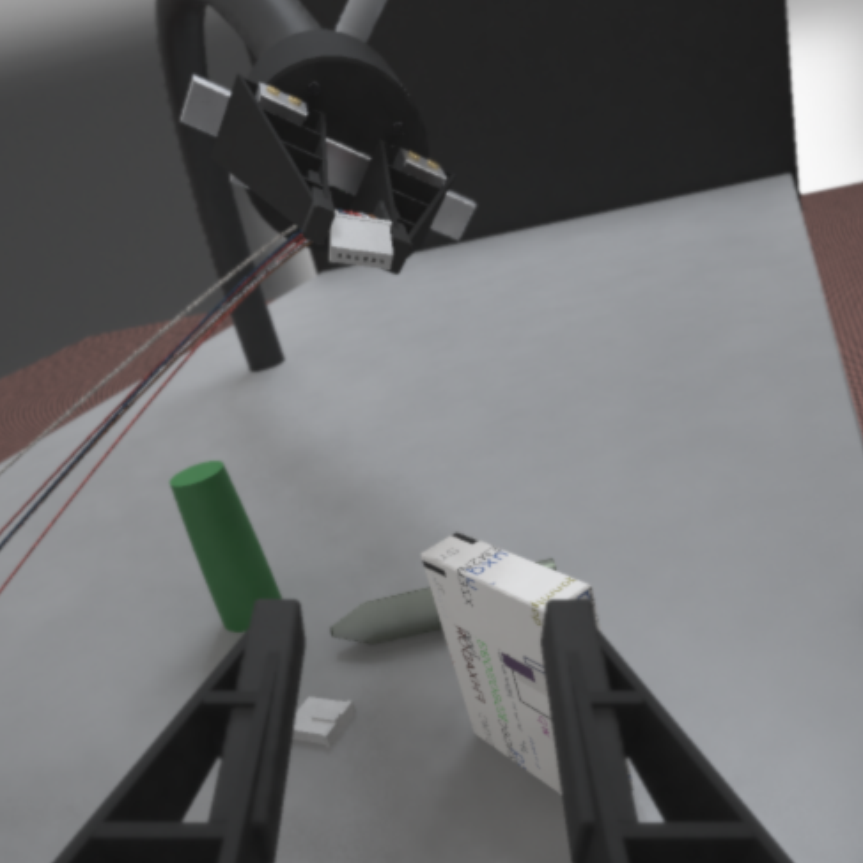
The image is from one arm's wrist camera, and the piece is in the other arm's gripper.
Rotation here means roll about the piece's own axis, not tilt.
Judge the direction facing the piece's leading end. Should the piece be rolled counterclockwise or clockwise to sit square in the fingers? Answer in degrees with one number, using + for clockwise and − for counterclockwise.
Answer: 15.4
